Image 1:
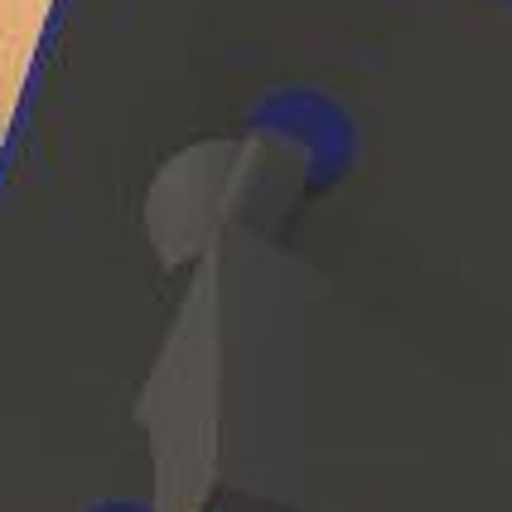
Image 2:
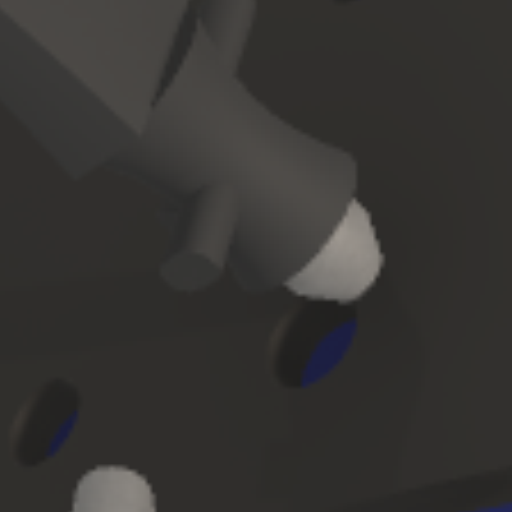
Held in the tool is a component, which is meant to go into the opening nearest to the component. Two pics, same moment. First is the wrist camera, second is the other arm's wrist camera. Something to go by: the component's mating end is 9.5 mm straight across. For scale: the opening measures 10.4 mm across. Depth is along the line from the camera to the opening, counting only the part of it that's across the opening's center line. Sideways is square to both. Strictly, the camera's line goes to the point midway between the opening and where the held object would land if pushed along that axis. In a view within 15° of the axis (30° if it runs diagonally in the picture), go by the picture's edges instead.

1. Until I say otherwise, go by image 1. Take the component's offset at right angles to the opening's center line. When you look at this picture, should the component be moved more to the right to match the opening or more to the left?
right

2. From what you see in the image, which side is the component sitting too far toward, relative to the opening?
The left

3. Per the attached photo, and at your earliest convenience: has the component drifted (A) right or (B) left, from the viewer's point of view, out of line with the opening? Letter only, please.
B

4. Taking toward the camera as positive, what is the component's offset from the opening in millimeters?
-4 mm

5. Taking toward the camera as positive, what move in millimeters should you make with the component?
4 mm

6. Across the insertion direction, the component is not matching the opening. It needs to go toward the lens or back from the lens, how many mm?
Toward the lens, 4 mm.

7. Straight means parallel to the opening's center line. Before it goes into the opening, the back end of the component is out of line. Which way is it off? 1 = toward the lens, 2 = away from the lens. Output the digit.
2

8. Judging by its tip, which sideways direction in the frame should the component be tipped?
Right
